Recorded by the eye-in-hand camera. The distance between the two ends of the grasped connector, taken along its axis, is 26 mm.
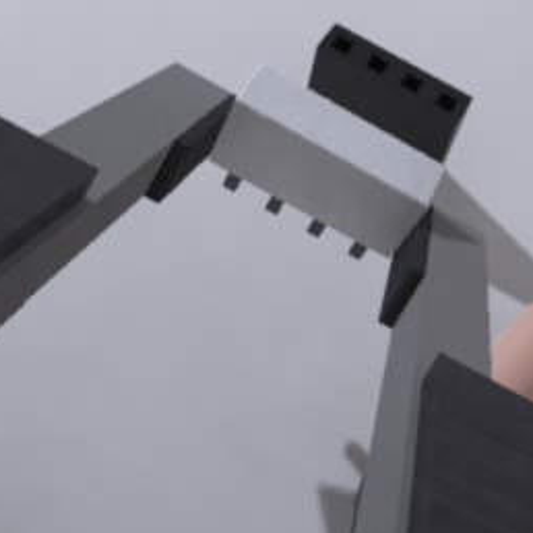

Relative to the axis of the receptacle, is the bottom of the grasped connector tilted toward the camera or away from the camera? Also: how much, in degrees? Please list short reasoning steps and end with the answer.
If it were straight, the grasped connector would be seen about 30° from end-on
It's seen about 34° from end-on
Its top leans 34 - 30 = 4° away from the camera, so its bottom points toward the camera
Answer: toward, 4 deg
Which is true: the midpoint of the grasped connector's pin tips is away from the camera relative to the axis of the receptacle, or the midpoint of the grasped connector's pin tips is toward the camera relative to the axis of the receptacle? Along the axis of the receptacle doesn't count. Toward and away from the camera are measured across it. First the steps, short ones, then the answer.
Bottom at (294, 218), receptacle at (395, 72)
Gap along the axis ≈ 3.1 mm
Pushed straight in, it lands at (292, 227)
Its miss has a component of 176.1 px toward the camera
Scale that way ≈ 4.43 px/mm
Offset = 176.1 / 4.43 = 39.8 mm
Answer: toward
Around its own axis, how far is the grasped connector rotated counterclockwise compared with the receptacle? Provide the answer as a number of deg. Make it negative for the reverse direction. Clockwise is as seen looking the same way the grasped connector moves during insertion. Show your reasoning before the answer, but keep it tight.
Across its bottom, its midline runs from (225, 180) to (361, 255)
Matched to the receptacle, that would run from (228, 175) to (359, 260)
So it's rolled about 5° counterclockwise
Answer: 5
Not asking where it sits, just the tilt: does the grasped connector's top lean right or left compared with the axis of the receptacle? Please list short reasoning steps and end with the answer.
Bottom at (294, 218)
20 mm back along its center line: (331, 156)
If it were straight, that would be at (310, 155)
The difference has a component of 20.4 px right
At about 6.46 px/mm, that's 20.4 / 6.46 = 3.2 mm
Its top leans asin(3.2 / 20) = 9° that way, so its bottom points left
Answer: right
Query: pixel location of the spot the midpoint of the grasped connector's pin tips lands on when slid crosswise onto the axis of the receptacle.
(398, 63)
